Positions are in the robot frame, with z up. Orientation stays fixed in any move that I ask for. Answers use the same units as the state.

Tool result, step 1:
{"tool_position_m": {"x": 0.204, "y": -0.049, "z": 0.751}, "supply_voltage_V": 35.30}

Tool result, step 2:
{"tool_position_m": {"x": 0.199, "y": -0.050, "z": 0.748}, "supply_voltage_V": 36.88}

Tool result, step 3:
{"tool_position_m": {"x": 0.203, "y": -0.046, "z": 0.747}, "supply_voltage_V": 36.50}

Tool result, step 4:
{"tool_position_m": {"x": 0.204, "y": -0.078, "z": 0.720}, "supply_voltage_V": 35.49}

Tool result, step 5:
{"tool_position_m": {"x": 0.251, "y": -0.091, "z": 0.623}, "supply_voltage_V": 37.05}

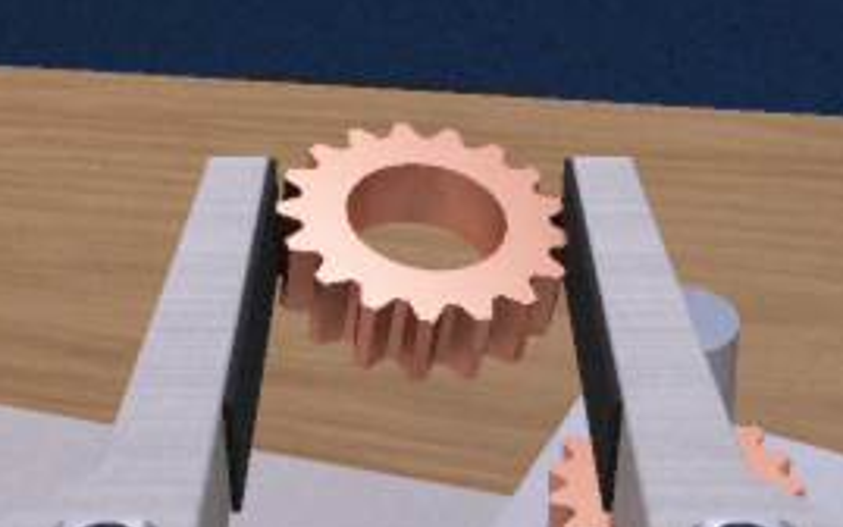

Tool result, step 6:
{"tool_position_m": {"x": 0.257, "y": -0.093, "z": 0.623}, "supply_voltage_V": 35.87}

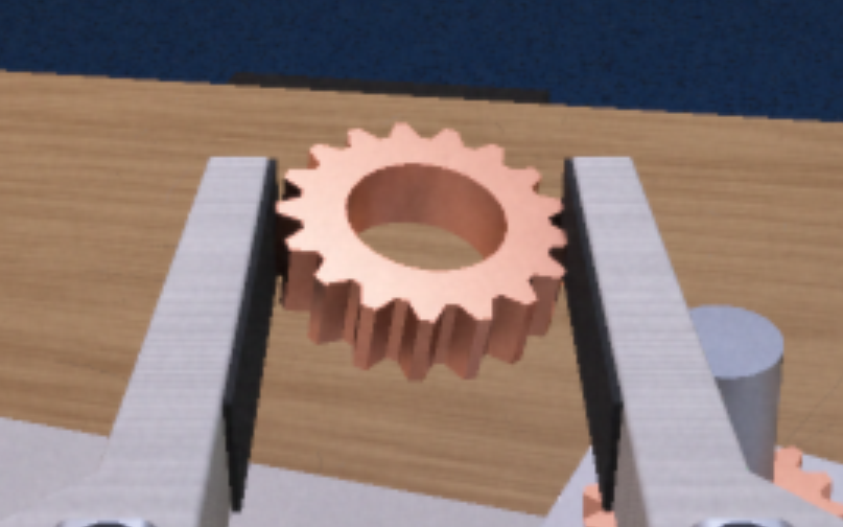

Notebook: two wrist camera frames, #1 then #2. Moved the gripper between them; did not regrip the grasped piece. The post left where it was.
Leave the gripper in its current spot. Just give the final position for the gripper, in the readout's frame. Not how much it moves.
{"x": 0.257, "y": -0.093, "z": 0.623}
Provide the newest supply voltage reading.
35.87 V
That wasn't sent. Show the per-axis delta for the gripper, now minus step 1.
{"x": 0.053, "y": -0.044, "z": -0.128}
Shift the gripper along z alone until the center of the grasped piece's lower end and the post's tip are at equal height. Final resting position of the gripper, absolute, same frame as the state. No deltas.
{"x": 0.257, "y": -0.093, "z": 0.613}
